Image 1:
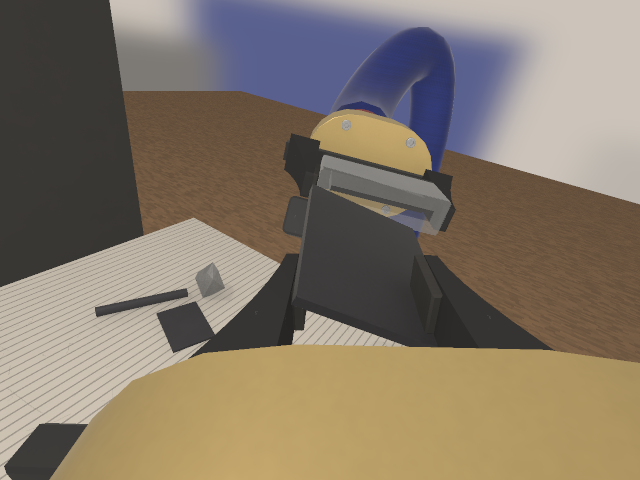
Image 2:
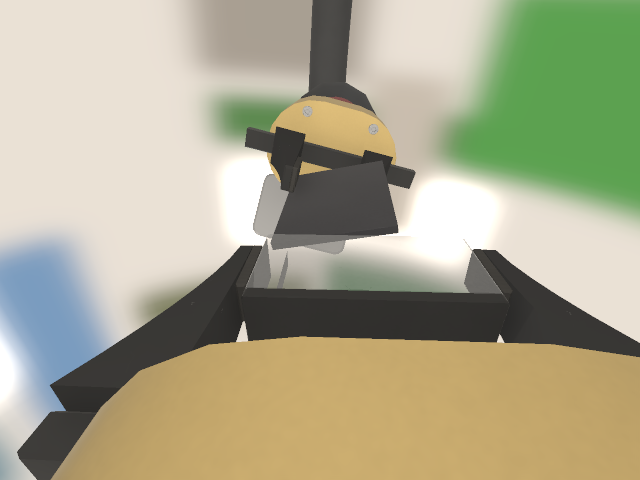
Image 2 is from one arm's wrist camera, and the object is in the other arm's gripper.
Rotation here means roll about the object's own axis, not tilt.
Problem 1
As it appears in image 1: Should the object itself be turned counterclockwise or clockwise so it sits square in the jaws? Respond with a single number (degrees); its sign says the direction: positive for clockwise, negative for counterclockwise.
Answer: -25

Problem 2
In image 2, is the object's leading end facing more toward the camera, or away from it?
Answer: toward

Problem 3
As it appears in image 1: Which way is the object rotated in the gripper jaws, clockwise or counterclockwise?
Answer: clockwise
